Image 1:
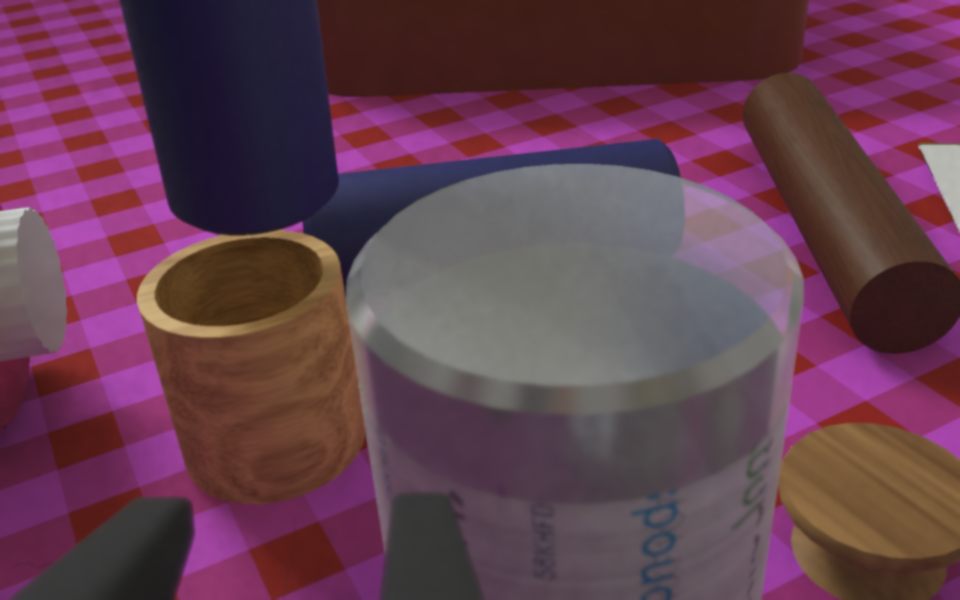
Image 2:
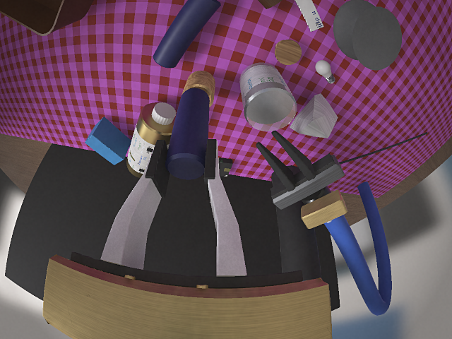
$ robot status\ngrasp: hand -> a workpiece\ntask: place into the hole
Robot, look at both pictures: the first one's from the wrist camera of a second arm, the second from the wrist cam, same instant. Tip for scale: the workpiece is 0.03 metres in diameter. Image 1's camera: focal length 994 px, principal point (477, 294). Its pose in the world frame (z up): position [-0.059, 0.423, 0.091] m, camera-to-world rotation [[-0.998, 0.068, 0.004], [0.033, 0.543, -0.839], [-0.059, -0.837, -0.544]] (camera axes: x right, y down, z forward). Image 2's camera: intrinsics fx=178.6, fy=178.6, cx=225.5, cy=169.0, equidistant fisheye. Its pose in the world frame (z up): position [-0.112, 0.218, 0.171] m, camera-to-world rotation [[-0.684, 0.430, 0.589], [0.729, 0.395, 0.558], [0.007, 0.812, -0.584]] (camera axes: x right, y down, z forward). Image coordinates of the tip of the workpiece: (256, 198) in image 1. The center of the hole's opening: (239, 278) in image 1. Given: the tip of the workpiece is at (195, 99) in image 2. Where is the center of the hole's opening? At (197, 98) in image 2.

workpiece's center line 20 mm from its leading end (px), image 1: (237, 93)
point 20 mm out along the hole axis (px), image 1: (217, 179)
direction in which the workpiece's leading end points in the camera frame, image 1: [0.03, 0.82, 0.57]
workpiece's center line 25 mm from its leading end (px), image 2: (193, 113)
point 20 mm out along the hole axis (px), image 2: (195, 108)
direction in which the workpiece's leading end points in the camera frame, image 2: [-0.05, -0.81, 0.58]
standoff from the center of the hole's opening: 13.6 mm
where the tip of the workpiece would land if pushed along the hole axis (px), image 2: (196, 93)
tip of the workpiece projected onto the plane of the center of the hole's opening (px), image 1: (269, 263)
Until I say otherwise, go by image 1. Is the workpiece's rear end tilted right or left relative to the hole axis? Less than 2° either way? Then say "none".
none
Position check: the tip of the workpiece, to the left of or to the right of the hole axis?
right
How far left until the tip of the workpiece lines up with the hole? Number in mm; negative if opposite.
5.7
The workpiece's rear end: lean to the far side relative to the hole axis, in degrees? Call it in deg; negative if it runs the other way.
-2
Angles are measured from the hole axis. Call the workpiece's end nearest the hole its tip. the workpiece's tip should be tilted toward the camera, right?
yes
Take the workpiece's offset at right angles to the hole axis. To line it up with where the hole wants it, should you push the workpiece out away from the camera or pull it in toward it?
Pull in
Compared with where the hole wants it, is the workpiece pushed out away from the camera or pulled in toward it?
Pushed out
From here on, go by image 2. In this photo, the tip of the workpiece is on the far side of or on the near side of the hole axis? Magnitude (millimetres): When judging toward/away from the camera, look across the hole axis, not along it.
6.3 mm to the near side
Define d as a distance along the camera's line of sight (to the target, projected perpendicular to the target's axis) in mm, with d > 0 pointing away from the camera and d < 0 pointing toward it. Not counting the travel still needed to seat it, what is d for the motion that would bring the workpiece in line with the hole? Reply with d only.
6.3
